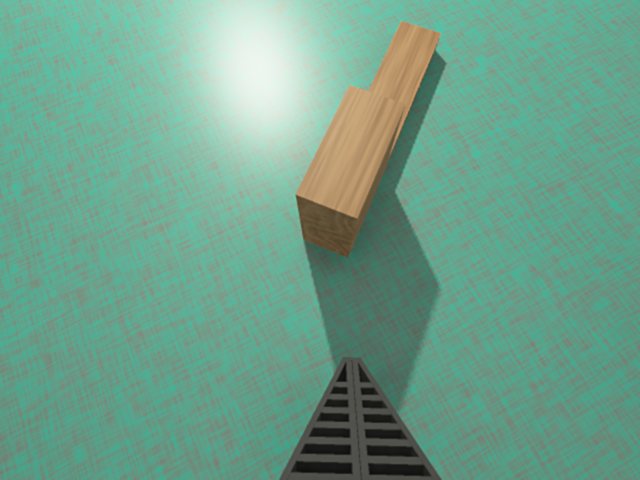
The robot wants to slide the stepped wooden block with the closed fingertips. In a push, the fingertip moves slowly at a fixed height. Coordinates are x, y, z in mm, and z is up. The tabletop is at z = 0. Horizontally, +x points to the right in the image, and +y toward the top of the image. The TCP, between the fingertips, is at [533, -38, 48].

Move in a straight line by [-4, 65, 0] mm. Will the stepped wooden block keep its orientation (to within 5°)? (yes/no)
yes

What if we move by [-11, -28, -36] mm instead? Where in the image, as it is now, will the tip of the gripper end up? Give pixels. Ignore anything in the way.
[322, 432]

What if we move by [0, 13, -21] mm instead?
[346, 335]
